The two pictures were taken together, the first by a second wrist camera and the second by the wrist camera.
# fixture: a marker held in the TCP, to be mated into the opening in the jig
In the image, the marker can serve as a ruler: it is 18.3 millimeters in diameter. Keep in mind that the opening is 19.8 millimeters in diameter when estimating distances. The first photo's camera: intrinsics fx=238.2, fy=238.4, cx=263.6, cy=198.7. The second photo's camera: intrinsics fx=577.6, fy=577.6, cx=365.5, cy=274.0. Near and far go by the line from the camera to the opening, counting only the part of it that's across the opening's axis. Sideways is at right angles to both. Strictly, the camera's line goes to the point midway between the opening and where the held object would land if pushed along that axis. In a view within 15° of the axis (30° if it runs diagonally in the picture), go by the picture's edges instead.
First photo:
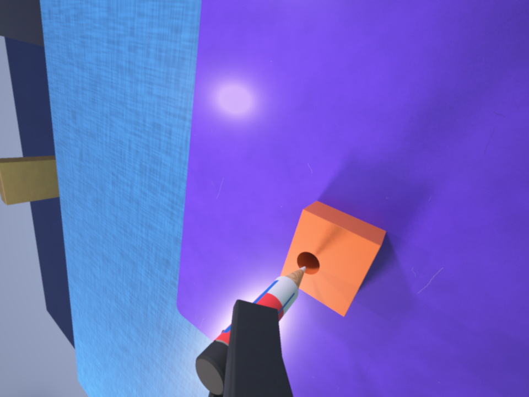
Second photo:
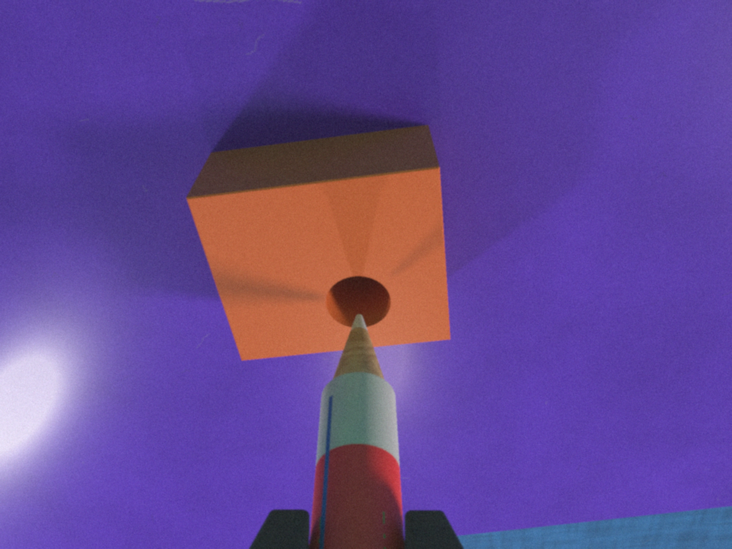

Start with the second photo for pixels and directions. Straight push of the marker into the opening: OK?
Yes. It's lined up and straight, so slide it straight in.
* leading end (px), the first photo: (304, 267)
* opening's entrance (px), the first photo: (308, 263)
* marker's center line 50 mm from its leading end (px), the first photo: (273, 303)
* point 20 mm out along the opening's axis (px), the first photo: (297, 274)
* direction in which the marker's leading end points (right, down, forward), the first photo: [0.53, -0.21, 0.82]
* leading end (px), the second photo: (359, 316)
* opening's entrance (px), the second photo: (358, 302)
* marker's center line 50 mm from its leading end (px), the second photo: (357, 457)
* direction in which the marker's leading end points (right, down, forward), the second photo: [0.00, -0.57, 0.82]
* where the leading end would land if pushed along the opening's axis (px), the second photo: (359, 301)
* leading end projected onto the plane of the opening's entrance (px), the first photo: (308, 263)
